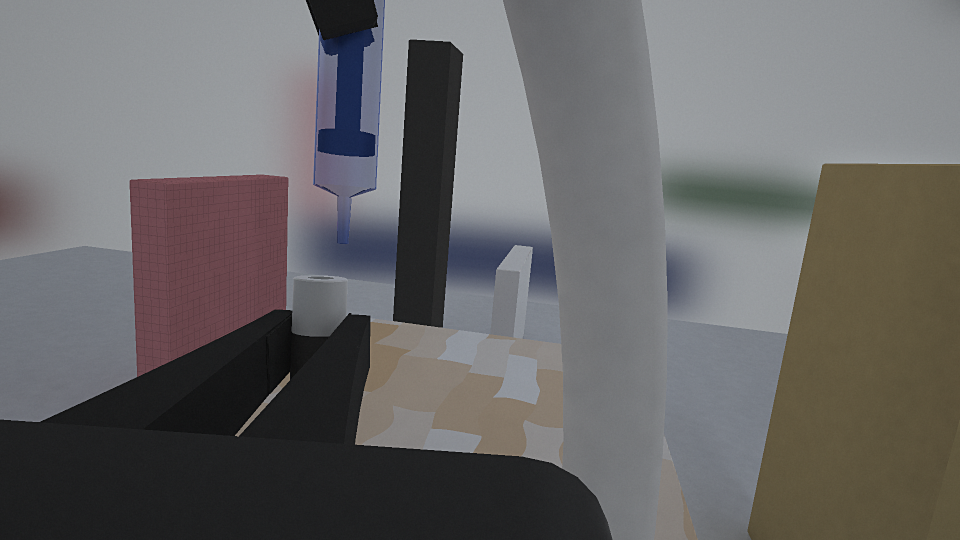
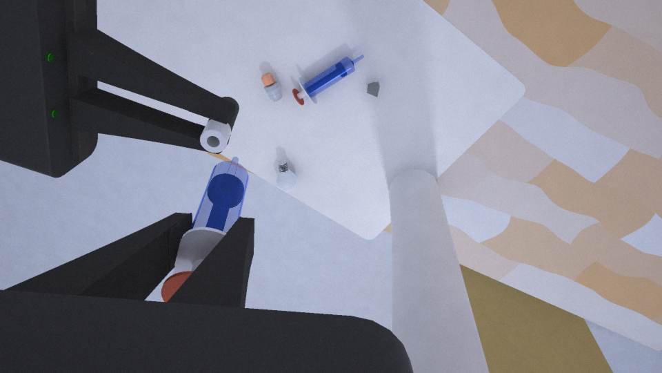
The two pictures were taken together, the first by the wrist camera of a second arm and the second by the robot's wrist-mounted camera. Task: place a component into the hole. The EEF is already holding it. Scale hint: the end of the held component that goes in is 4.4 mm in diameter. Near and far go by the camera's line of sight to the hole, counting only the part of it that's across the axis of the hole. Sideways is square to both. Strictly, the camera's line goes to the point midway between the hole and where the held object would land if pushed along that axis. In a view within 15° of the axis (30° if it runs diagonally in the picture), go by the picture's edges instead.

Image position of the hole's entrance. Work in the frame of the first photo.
[321, 277]
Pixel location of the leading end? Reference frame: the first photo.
[342, 243]
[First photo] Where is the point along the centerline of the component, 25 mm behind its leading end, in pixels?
[346, 164]
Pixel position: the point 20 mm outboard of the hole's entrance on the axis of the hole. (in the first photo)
[323, 209]
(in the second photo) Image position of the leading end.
[235, 159]
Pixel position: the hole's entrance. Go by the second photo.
[213, 141]
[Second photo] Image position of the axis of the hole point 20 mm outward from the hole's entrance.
[205, 159]
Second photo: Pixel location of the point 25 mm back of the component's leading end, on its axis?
[228, 183]
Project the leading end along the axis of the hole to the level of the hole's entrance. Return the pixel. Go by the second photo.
[238, 150]
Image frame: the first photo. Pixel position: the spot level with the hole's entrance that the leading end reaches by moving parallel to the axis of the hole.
[341, 274]
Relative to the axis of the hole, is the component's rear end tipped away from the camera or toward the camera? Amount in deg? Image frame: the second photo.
0 deg
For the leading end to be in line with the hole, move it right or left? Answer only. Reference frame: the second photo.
left
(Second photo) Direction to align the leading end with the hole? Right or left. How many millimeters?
15 mm left
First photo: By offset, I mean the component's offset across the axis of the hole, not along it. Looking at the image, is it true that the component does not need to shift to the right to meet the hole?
Yes
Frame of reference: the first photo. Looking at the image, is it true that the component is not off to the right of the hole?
No
